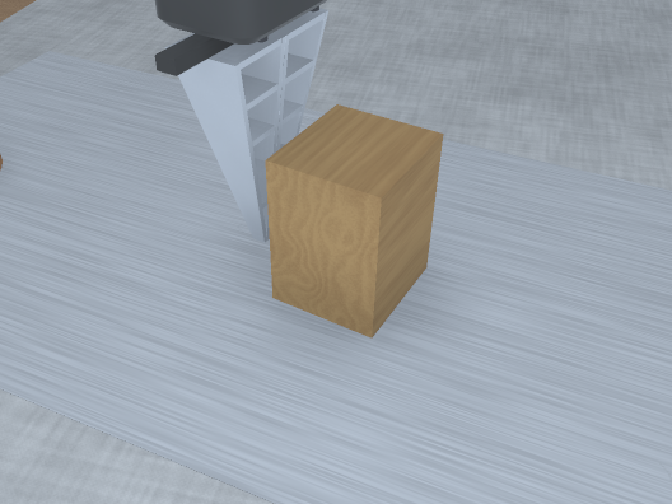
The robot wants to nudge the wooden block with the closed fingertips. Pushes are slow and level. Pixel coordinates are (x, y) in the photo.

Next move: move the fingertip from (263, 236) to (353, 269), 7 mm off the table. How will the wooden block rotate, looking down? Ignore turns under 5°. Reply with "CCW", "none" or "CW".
none
